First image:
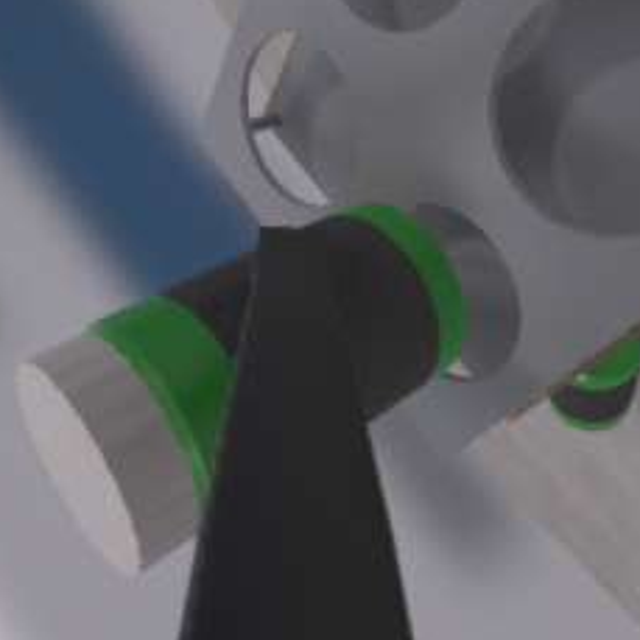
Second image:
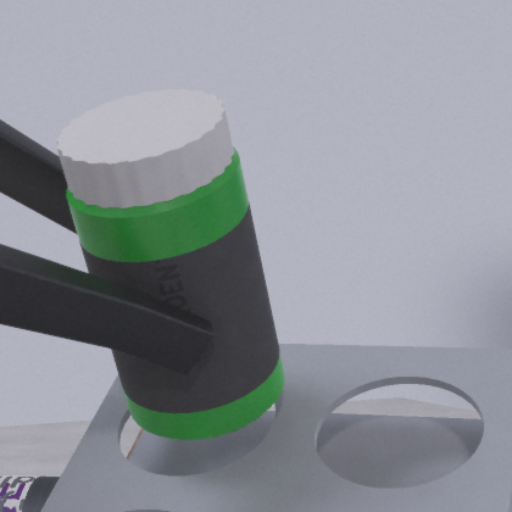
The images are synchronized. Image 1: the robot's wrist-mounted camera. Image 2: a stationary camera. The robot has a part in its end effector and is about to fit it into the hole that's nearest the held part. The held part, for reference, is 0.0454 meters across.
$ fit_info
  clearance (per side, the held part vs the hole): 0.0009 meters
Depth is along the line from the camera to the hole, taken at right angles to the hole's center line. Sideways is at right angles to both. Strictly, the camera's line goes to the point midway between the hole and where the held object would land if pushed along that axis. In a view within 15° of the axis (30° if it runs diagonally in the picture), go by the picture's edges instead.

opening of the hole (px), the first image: (436, 294)
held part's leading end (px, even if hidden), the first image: (393, 289)
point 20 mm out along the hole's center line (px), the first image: (381, 324)
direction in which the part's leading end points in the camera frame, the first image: [0.75, -0.39, 0.53]
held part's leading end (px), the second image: (208, 394)
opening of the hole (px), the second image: (196, 420)
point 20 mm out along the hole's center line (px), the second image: (181, 366)
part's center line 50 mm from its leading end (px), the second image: (170, 244)
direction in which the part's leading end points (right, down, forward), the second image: [0.17, 0.84, 0.52]
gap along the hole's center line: 10.6 mm
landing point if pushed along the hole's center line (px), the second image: (215, 422)
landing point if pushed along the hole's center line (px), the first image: (421, 274)
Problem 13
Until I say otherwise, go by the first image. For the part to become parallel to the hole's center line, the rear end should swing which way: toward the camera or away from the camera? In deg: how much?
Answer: toward, 2°
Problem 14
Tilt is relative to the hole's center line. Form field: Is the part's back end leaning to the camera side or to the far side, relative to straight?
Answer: The back end leans 2° to the far side.
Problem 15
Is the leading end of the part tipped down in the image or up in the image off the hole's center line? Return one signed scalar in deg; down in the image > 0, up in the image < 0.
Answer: -1
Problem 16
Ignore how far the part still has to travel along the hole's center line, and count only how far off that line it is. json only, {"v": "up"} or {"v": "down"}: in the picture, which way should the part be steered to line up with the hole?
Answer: {"v": "down"}
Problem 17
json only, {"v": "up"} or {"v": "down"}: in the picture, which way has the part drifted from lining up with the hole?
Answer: {"v": "up"}
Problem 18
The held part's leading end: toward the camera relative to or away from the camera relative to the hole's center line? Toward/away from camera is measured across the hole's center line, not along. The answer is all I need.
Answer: away
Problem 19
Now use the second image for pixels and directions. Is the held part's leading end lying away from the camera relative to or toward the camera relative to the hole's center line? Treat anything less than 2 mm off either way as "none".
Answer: toward
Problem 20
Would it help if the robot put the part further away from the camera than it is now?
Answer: Yes
